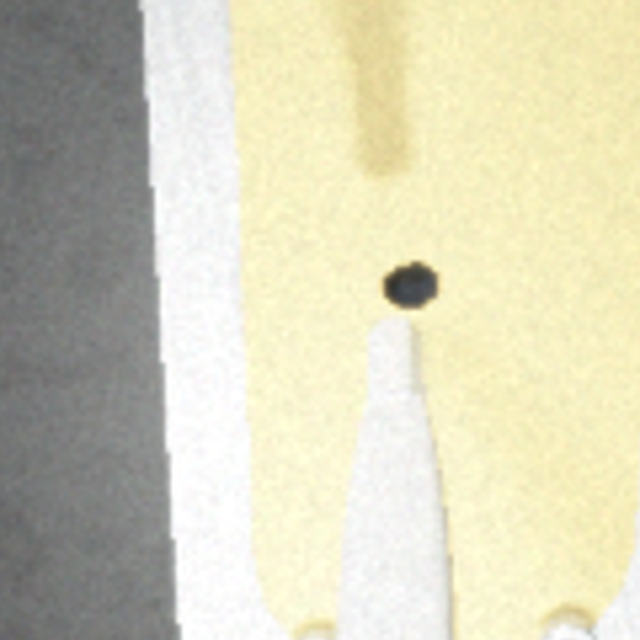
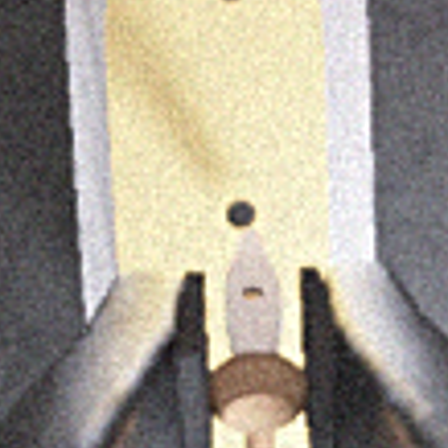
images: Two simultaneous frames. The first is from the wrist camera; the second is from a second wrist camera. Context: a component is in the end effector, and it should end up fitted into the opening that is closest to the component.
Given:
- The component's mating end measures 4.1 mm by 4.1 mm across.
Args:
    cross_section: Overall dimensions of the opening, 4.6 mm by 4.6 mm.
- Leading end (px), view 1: [396, 339]
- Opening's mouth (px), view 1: [411, 285]
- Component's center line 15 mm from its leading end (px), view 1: [396, 484]
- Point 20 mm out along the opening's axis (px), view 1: [433, 473]
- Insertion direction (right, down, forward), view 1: [-0.07, -0.46, 0.88]
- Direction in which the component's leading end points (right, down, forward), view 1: [0.00, -0.44, 0.90]
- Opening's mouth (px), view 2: [241, 214]
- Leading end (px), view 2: [250, 242]
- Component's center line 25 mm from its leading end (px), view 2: [252, 296]
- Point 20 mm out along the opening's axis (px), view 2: [231, 248]
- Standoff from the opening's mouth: 8 mm
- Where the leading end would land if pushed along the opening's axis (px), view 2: [253, 228]
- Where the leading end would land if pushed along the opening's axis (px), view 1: [389, 264]
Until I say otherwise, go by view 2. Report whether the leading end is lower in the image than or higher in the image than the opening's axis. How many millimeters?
2 mm lower
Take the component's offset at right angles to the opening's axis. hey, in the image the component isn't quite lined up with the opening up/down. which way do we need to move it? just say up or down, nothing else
up
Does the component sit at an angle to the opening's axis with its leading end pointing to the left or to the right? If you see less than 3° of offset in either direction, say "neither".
Left
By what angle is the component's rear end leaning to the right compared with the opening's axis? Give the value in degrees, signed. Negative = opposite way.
+4
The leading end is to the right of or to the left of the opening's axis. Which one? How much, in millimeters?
2 mm right
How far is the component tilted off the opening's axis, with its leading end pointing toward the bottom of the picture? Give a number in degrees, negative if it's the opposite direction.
-1
